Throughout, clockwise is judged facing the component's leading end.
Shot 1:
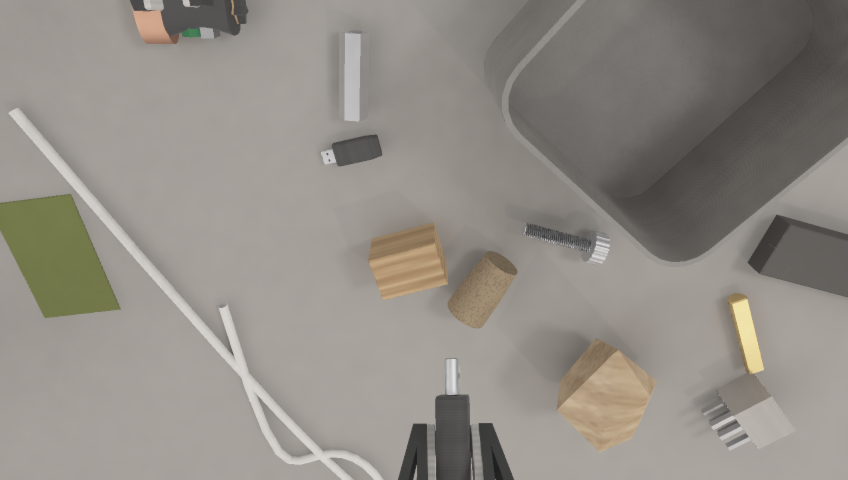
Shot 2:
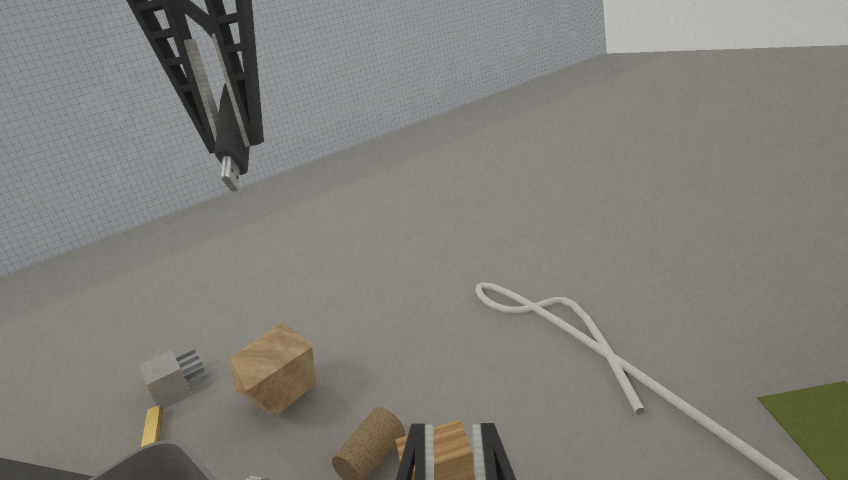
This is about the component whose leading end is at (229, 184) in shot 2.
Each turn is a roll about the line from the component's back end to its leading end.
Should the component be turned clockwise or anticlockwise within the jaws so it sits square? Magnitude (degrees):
7 deg anticlockwise
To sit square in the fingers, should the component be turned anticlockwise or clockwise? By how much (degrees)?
7 deg anticlockwise
